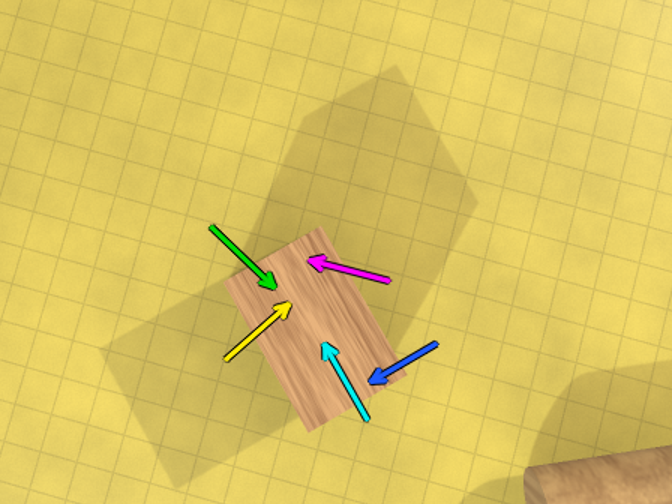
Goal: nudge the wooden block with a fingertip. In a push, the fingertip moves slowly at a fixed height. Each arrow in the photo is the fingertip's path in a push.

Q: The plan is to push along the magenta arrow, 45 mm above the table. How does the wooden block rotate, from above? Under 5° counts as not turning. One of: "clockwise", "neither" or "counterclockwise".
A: counterclockwise
